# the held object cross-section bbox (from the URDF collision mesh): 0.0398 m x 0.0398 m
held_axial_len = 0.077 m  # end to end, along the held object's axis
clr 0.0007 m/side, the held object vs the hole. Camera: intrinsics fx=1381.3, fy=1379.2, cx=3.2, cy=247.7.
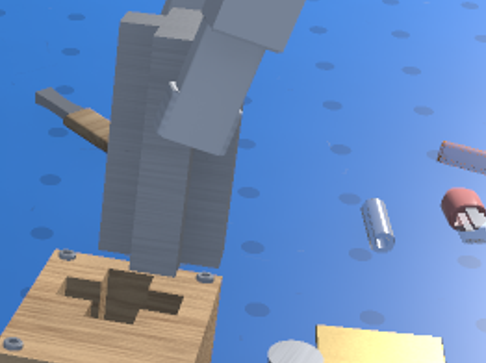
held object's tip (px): (161, 250)
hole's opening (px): (120, 295)
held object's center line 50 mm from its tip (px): (177, 106)
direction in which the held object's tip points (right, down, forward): [-0.06, 0.92, 0.40]
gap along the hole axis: 18.3 mm
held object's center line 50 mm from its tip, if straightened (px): (177, 106)
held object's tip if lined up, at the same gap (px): (125, 245)
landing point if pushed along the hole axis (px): (155, 300)
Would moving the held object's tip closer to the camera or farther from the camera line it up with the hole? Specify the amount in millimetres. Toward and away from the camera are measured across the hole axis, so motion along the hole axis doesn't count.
farther, 1.0 mm
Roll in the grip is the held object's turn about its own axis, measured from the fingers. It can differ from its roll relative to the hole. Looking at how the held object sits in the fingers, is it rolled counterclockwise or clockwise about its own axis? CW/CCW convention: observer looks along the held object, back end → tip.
clockwise
